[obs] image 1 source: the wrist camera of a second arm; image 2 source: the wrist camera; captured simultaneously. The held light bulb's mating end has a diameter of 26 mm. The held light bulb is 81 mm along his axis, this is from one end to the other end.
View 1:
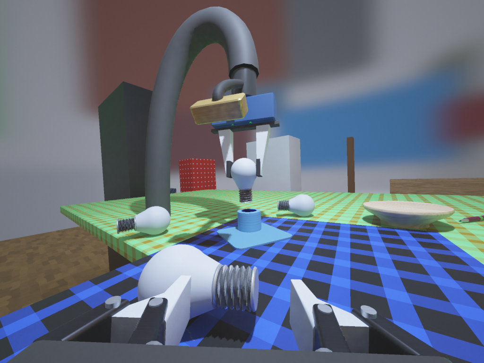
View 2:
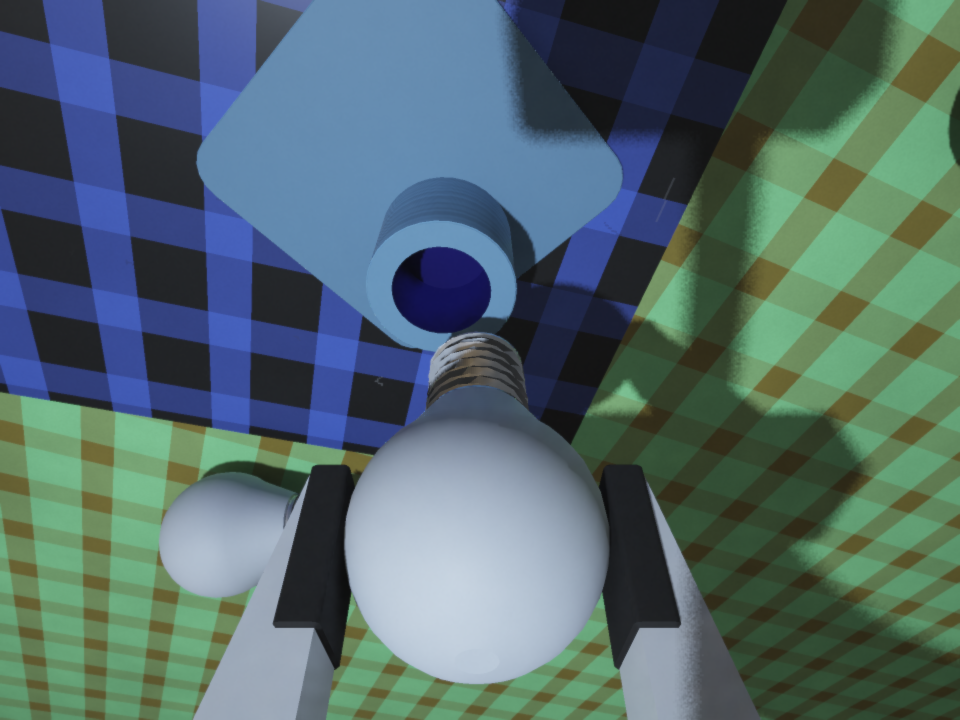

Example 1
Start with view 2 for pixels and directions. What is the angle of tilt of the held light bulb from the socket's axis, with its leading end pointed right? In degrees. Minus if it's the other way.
0.3

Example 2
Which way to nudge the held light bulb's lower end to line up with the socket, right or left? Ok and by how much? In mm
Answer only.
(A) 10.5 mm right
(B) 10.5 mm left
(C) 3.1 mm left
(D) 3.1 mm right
B

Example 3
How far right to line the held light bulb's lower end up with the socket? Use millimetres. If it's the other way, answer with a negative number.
-10.5

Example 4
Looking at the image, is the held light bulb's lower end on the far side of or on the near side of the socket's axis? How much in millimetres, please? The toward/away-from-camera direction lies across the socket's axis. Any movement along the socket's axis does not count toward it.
16.2 mm to the far side

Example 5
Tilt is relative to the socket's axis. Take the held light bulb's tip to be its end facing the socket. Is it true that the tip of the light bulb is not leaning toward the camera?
Yes

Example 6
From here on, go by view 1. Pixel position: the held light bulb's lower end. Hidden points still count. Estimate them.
[245, 201]

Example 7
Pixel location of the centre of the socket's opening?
[248, 210]

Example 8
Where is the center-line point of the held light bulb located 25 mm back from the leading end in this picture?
[245, 188]

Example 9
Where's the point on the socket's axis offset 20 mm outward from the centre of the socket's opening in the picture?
[248, 199]

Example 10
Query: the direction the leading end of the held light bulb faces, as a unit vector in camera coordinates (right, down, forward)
[0.06, 0.99, 0.10]

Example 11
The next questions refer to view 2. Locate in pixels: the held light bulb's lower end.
[476, 369]

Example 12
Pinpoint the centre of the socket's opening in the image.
[441, 292]

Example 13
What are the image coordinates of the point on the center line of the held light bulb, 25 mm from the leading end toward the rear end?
[476, 428]

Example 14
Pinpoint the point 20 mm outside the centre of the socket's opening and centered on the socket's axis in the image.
[437, 333]

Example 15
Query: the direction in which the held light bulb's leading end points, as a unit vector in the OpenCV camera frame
[0.00, -0.54, 0.84]

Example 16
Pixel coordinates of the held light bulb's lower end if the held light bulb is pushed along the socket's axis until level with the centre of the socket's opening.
[476, 342]

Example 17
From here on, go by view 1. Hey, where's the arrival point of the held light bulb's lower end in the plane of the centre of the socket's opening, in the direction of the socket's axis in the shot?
[246, 208]
